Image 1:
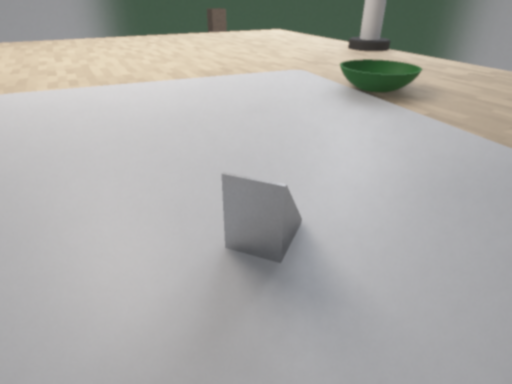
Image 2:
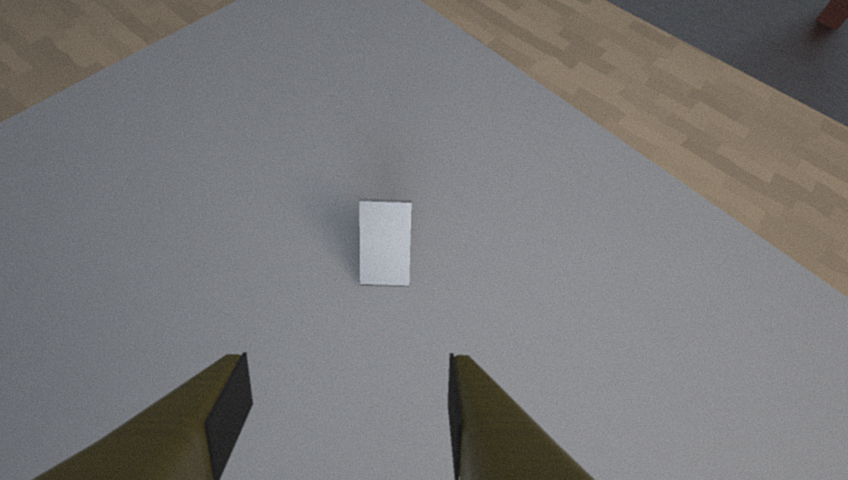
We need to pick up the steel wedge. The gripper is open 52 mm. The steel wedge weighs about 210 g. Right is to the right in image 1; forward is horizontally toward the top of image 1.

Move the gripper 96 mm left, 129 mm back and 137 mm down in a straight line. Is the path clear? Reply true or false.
false
